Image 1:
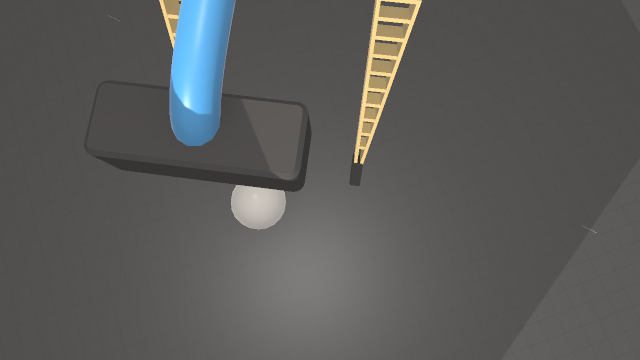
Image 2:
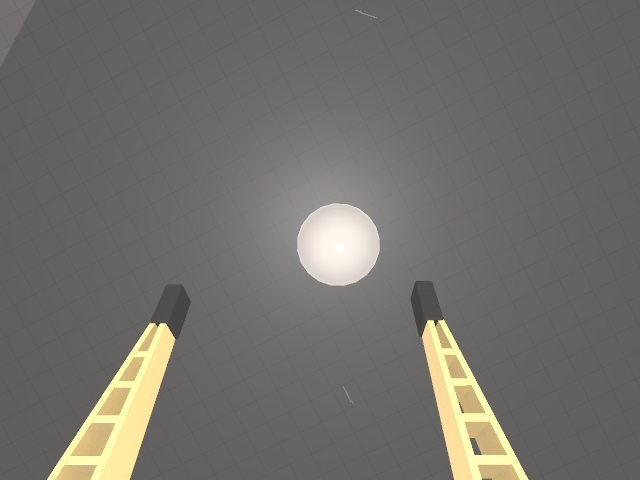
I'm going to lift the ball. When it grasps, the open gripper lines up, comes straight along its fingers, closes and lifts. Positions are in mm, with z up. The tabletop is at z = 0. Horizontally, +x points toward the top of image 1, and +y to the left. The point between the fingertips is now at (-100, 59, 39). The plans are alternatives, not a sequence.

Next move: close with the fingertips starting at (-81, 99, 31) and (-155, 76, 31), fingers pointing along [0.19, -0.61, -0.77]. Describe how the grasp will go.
The fingers miss it, and close on air.

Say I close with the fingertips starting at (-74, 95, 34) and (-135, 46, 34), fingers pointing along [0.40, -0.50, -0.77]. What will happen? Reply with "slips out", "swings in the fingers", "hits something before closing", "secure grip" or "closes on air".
slips out

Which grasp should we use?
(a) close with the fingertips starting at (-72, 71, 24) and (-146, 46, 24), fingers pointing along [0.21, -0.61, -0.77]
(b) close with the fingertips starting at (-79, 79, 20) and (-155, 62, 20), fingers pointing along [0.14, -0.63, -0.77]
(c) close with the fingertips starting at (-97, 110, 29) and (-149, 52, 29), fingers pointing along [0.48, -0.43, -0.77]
(b)
